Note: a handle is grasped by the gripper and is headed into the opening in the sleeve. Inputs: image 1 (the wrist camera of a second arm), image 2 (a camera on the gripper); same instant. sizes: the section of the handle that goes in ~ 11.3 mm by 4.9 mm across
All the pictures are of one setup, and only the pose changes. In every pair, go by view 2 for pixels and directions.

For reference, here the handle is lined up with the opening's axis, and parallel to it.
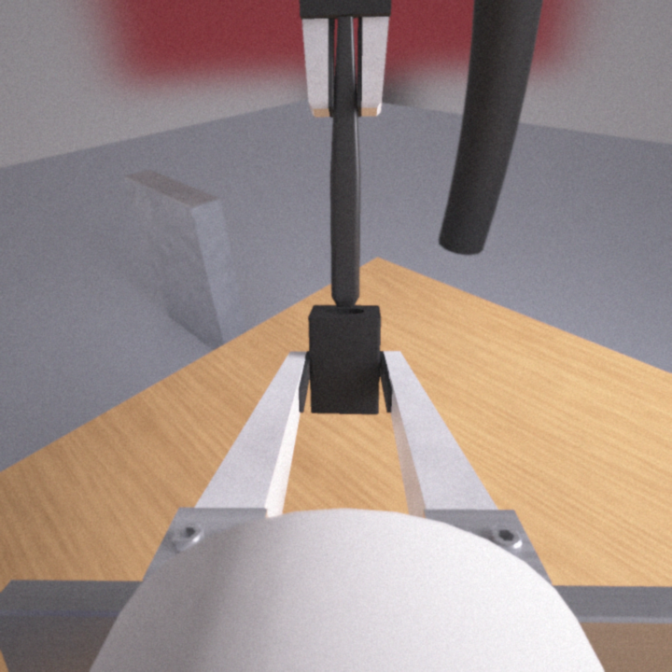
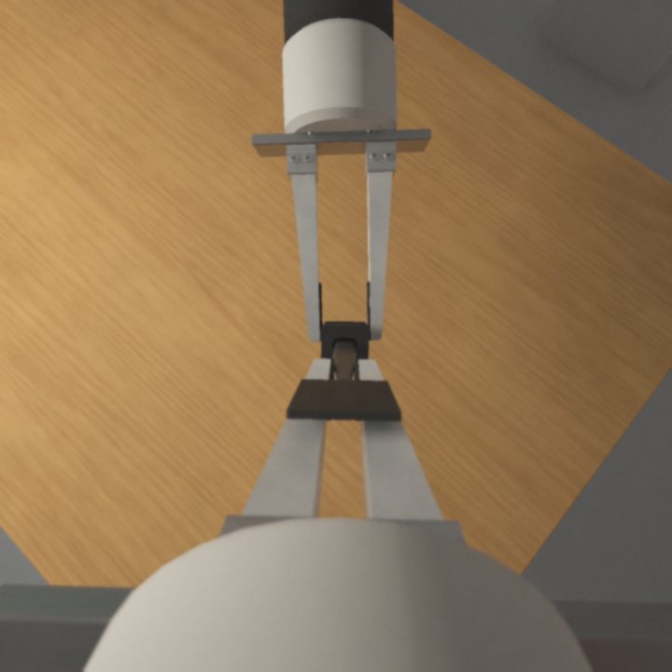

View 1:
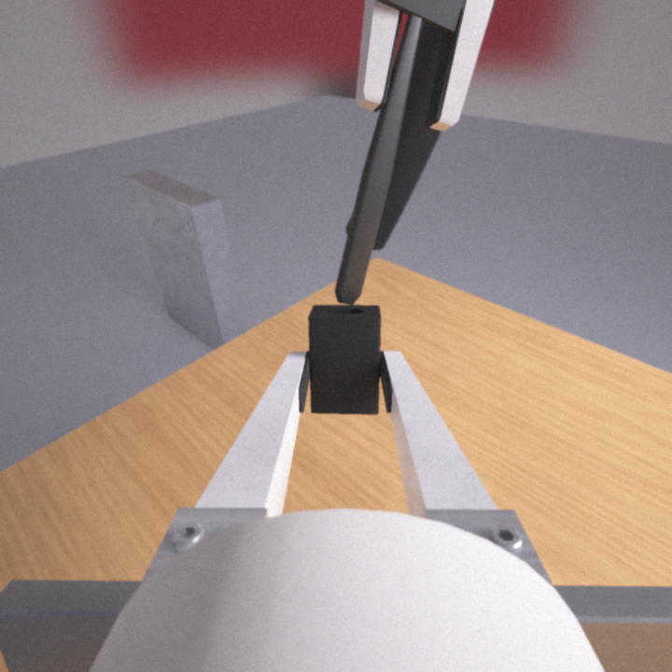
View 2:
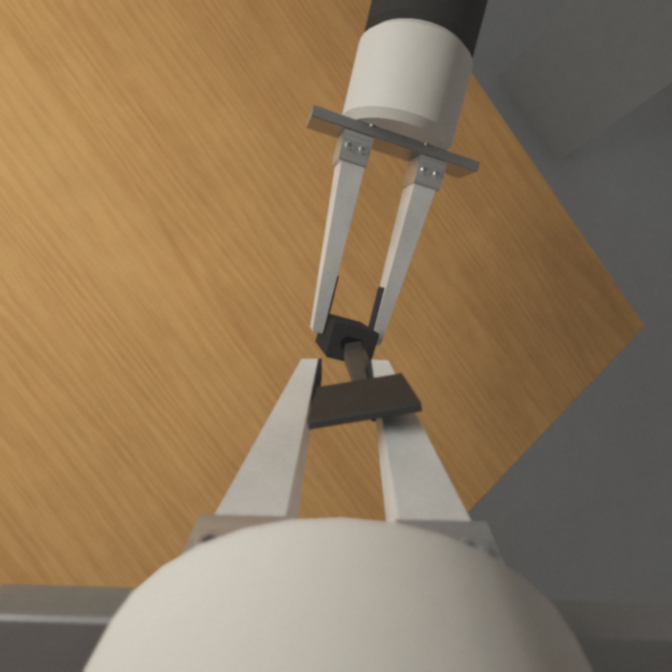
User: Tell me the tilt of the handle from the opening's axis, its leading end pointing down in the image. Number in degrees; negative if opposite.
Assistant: 5
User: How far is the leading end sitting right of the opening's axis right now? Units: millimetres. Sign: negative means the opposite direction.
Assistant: 0.1
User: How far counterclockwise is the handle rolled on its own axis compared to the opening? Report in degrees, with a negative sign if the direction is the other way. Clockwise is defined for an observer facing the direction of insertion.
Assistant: 26
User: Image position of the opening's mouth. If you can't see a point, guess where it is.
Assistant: (352, 345)

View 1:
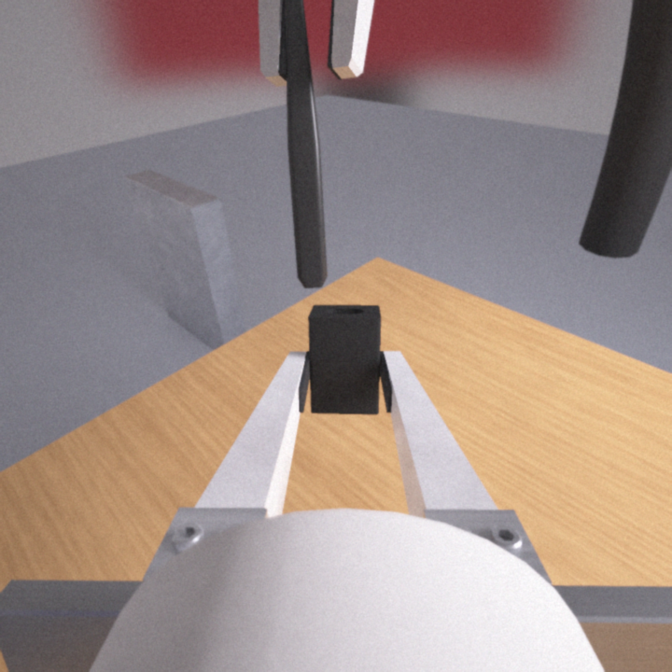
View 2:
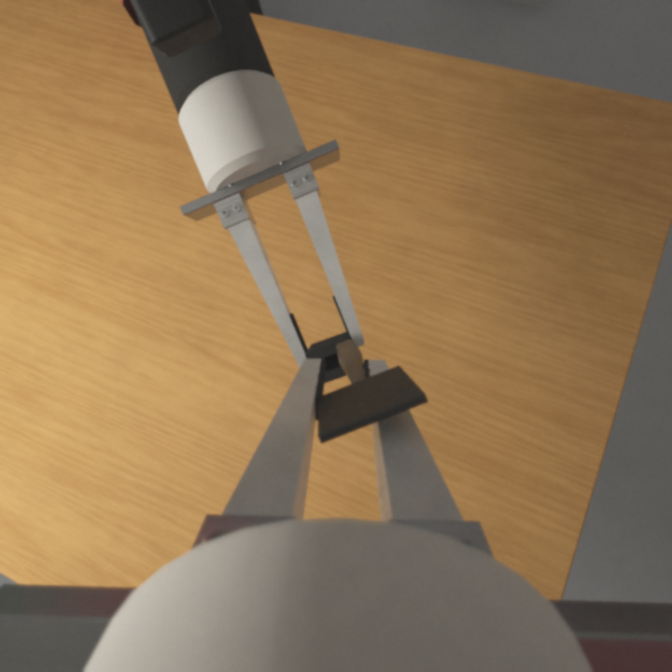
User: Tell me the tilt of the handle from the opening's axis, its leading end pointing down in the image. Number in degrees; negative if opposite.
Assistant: -1
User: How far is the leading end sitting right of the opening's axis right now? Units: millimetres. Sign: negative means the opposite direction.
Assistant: 8.0
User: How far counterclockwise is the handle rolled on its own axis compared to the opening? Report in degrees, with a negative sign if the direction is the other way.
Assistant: 2
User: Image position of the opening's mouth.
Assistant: (332, 362)
